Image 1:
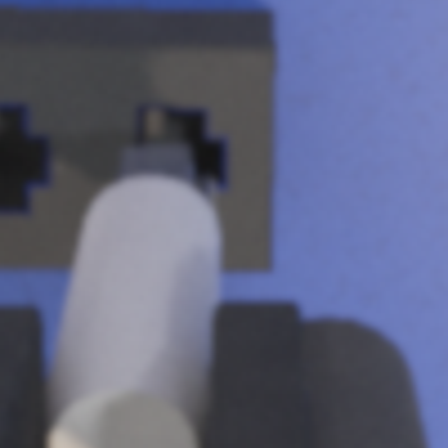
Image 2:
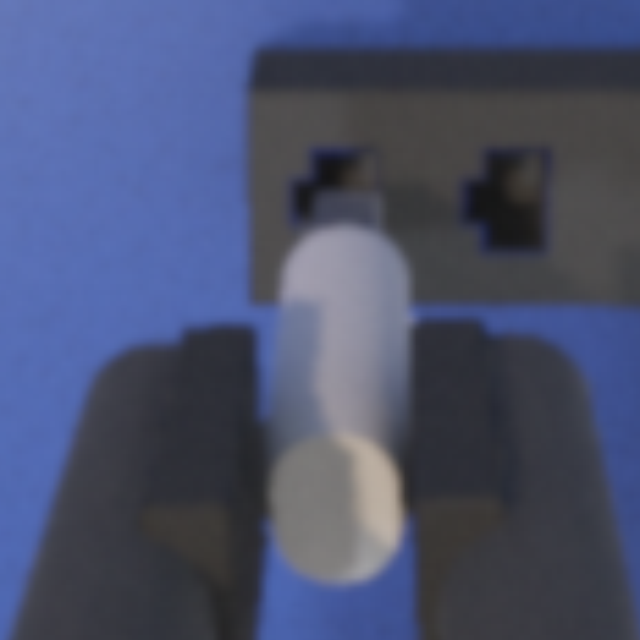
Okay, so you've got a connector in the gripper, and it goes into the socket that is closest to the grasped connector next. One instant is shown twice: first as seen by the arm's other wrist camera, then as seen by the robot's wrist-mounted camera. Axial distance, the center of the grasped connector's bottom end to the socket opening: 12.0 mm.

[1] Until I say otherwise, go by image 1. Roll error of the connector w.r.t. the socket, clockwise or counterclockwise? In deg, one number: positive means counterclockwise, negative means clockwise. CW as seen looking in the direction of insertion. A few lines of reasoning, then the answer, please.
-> Across its tip, its midline runs from (116, 201) to (203, 199)
Matched to the socket, that would run from (116, 199) to (203, 200)
So it's rolled about 2° counterclockwise
Answer: +2
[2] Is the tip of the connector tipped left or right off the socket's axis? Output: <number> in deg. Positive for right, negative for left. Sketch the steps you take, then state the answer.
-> Tip at (160, 200)
50 mm back along its center line: (130, 431)
If it were straight, that would be at (127, 428)
The difference has a component of 2.6 px right
At about 13.71 px/mm, that's 2.6 / 13.71 = 0.2 mm
Its back end leans asin(0.2 / 50) = 0° that way
Answer: 0
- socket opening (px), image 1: (173, 162)
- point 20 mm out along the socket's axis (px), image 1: (165, 227)
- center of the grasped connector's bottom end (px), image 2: (350, 242)
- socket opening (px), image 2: (344, 201)
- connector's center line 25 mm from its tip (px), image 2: (344, 342)
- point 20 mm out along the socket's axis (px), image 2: (340, 272)
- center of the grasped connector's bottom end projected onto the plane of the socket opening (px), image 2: (351, 201)
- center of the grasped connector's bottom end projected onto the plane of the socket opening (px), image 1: (165, 163)
